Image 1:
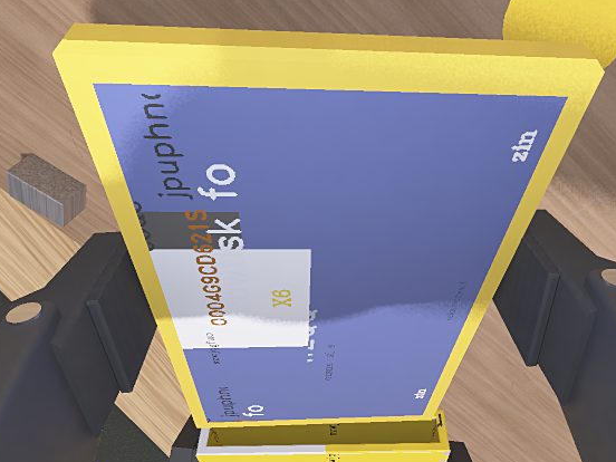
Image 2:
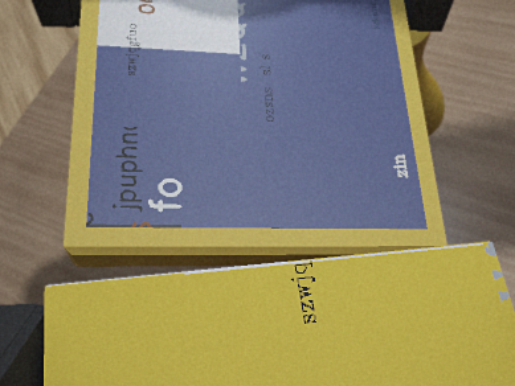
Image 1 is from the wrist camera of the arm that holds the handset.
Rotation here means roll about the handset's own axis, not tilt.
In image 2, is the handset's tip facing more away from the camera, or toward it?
Toward
